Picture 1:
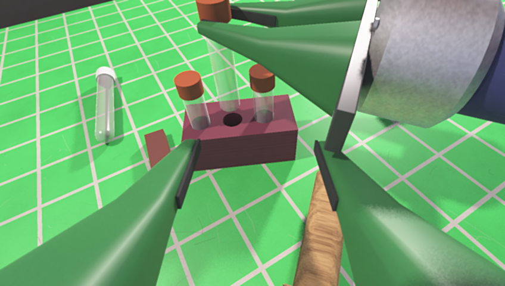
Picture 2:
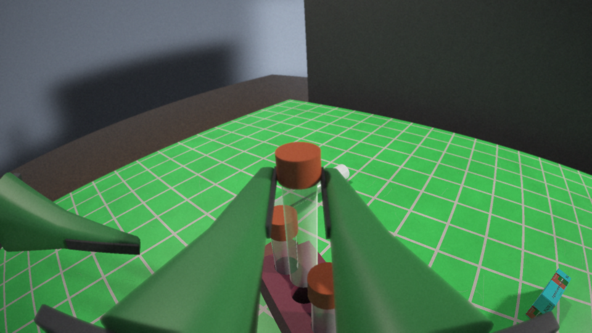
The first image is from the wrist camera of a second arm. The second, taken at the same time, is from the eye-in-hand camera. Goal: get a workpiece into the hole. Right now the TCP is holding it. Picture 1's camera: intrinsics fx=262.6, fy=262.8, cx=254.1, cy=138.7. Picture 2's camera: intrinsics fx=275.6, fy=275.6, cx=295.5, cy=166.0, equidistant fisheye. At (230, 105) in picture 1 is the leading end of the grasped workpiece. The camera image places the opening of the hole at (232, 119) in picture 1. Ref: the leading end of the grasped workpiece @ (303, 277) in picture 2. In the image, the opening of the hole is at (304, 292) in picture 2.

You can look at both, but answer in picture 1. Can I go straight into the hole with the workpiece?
Yes. It's lined up and straight, so push it straight in.

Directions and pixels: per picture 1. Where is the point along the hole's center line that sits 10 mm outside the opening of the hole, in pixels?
(230, 109)

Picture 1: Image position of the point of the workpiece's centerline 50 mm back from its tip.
(219, 40)

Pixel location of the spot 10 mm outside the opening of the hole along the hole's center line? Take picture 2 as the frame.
(303, 282)

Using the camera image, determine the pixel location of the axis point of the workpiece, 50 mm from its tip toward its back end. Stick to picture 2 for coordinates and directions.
(300, 202)

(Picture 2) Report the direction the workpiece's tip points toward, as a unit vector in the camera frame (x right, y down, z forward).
[0.05, 0.88, 0.48]

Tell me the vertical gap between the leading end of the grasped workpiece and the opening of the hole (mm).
14.0 mm

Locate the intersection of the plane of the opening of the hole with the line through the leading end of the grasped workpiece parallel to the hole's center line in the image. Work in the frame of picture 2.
(304, 292)

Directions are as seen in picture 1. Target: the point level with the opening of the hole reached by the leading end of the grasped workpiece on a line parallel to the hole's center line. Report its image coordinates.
(232, 119)
